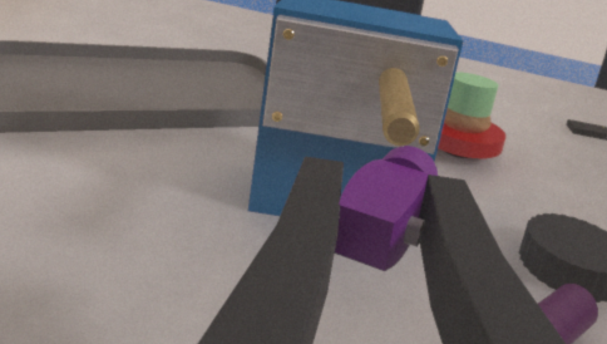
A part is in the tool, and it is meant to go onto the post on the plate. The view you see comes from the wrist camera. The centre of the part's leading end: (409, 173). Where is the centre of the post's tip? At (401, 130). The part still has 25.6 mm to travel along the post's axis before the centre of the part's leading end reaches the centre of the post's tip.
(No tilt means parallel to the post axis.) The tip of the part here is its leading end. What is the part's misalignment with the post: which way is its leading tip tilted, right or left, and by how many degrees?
Right, 19 degrees

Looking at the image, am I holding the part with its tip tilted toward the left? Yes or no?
No

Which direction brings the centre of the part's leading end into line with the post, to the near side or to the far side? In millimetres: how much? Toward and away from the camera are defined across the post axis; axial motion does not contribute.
Near side, 1.9 mm

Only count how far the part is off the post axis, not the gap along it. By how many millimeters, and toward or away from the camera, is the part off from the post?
1.9 mm away from the camera.

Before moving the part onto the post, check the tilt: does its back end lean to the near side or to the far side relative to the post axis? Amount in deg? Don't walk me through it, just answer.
Near side, 8 degrees

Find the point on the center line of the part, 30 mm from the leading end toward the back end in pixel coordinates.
(372, 223)

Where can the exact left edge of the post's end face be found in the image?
(387, 133)

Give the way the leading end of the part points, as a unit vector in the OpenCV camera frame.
[0.34, -0.23, 0.91]

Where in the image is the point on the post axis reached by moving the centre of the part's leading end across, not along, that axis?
(407, 166)

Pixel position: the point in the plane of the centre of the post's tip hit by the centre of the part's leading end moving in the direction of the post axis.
(403, 136)
